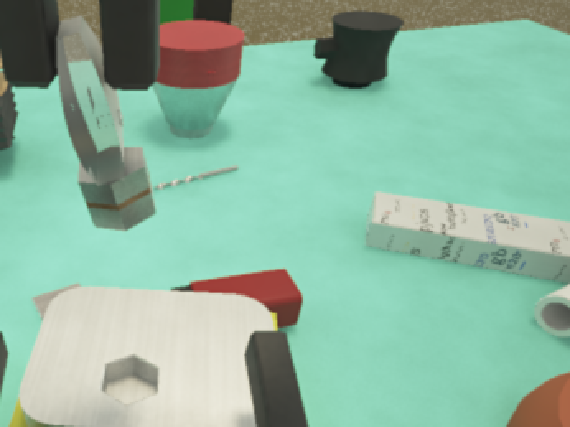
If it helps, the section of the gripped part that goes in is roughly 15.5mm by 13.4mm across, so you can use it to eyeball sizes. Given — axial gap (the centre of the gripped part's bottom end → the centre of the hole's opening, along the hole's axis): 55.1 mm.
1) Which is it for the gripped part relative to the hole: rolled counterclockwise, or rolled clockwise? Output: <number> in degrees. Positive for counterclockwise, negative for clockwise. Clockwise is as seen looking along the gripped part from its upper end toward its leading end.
8
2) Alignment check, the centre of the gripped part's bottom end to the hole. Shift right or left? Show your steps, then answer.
Leading end at (125, 211), hole at (130, 378)
Gap along the axis ≈ 55.1 mm
Pushed straight in, it lands at (132, 374)
Its miss has a component of 2.8 px right
Scale that way ≈ 3.44 px/mm
Offset = 2.8 / 3.44 = 0.8 mm
Answer: left
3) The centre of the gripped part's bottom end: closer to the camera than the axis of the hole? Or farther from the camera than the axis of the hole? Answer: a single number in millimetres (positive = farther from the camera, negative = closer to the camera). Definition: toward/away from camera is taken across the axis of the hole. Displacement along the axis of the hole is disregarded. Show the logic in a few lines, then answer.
Leading end at (125, 211), hole at (130, 378)
Gap along the axis ≈ 55.1 mm
Pushed straight in, it lands at (132, 374)
Its miss has a component of 3.8 px farther from the camera
Scale that way ≈ 2.69 px/mm
Offset = 3.8 / 2.69 = 1.4 mm
Answer: 1.4
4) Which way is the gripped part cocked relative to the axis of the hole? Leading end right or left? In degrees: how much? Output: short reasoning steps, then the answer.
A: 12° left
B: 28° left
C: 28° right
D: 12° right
Leading end at (125, 211)
30 mm back along its center line: (82, 68)
If it were straight, that would be at (117, 62)
The difference has a component of 36.2 px left
At about 5.77 px/mm, that's 36.2 / 5.77 = 6.3 mm
Its upper end leans asin(6.3 / 30) = 12° that way, so its leading end points right
Answer: D
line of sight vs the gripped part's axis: 58°
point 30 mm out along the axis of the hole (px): (126, 302)
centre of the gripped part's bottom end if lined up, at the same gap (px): (121, 215)
